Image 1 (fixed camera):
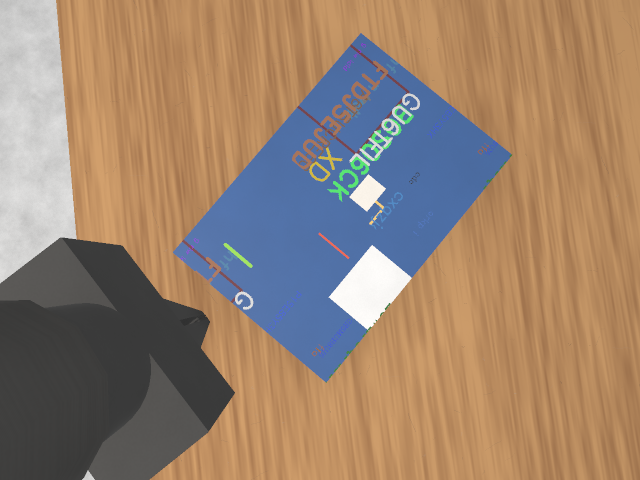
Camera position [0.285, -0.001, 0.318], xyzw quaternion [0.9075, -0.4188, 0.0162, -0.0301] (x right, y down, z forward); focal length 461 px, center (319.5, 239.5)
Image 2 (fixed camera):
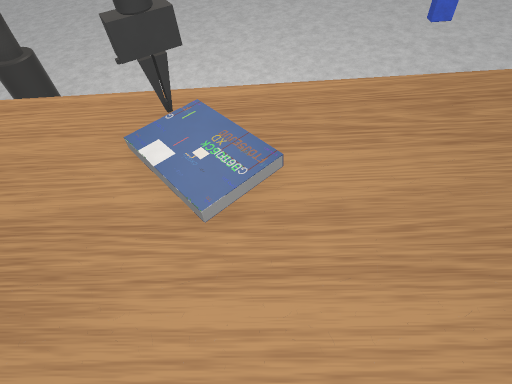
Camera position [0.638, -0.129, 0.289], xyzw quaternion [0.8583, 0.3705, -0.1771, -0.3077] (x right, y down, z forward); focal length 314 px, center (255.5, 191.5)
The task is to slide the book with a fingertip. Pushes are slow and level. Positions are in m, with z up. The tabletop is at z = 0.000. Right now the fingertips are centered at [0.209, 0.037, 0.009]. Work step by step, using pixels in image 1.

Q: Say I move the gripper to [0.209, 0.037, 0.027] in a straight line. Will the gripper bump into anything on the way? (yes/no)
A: Path of the gripper's tip: [199, 321] to [191, 325]
Height above the table: 0.009 m to 0.027 m
Nothing is in the way.
Answer: no
